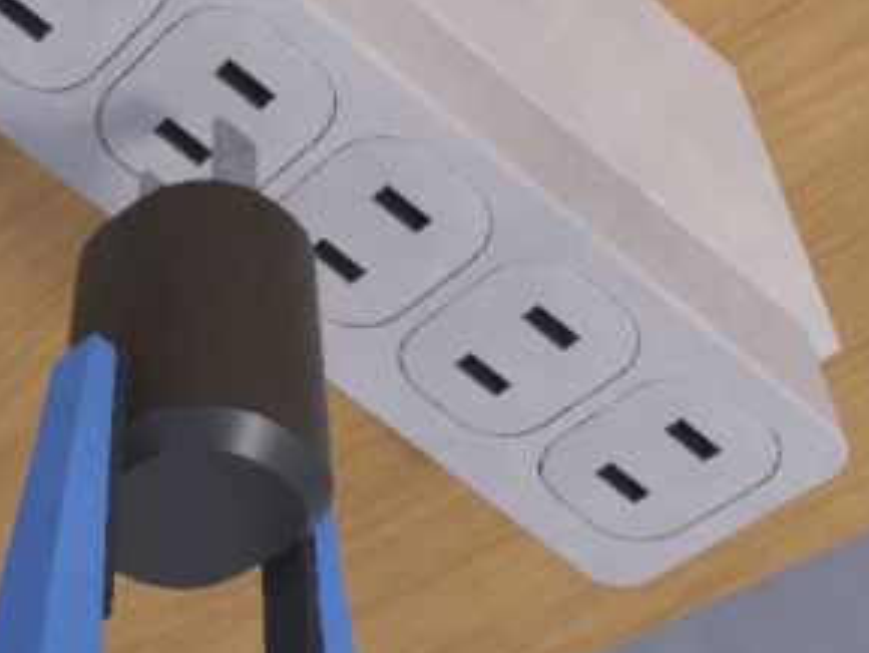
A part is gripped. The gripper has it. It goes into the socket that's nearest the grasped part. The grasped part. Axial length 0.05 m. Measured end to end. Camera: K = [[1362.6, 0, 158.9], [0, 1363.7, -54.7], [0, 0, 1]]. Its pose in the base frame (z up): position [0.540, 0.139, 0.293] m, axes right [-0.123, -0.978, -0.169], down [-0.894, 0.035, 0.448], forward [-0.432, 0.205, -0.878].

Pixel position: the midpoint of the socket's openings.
x=213, y=113

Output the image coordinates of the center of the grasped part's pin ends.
x=197, y=157

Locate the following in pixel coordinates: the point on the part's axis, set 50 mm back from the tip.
x=190, y=517

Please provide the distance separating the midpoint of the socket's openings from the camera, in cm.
18.0 cm

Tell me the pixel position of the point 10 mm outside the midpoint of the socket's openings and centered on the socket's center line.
x=202, y=158

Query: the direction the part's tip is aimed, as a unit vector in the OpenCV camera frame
[0.04, -0.54, 0.84]

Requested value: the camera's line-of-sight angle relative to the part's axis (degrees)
42°

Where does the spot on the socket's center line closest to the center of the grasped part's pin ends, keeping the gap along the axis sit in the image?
x=202, y=161

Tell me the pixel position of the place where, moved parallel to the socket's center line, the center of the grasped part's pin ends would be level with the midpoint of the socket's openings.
x=208, y=110

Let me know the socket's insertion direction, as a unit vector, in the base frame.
[0.00, 0.00, -1.00]

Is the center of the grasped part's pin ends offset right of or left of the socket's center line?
left

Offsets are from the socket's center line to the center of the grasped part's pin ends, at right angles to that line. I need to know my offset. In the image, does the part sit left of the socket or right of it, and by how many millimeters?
Left of it, 1 mm

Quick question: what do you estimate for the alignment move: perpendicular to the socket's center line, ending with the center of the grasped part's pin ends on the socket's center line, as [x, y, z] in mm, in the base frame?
[-0.6, -0.6, 0.0]

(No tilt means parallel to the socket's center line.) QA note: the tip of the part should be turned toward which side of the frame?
Right

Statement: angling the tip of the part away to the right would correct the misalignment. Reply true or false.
true

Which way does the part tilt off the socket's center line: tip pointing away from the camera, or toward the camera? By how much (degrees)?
toward, 5°

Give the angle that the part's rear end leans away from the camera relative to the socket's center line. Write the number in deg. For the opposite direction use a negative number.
+5

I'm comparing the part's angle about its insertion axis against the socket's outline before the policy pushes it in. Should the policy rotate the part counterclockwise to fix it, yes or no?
Yes.

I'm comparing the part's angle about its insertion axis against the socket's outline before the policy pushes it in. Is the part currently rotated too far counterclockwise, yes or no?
No.

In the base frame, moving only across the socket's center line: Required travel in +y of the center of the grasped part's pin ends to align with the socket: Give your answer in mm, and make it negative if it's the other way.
-1
